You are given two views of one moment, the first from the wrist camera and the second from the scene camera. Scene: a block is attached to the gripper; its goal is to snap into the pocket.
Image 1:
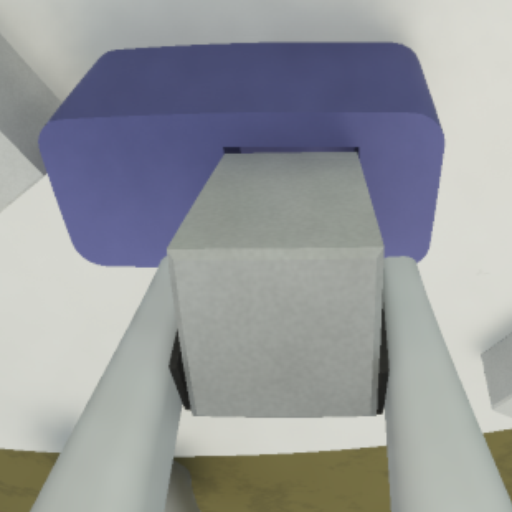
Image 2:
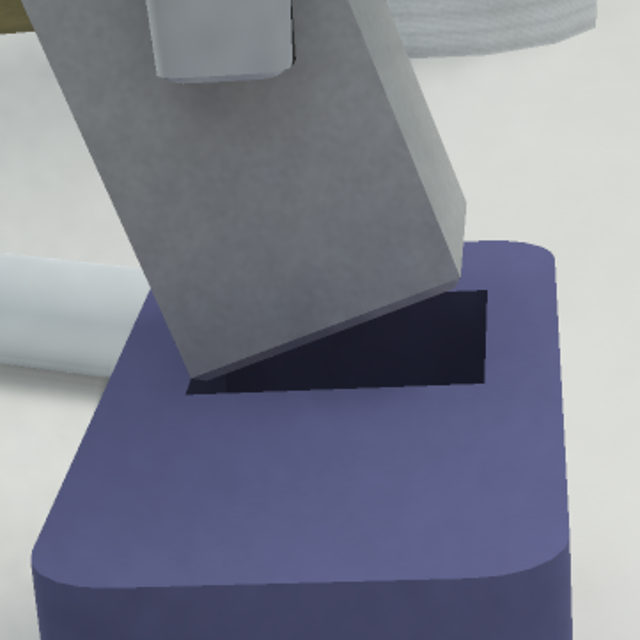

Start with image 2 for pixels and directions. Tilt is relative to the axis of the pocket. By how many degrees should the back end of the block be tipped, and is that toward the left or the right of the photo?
18.6°, toward the right.
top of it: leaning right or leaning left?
left
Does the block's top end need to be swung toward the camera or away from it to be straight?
The top end needs to be swung toward the camera.
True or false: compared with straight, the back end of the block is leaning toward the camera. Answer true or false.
false
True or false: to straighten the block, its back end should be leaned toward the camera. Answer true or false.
true
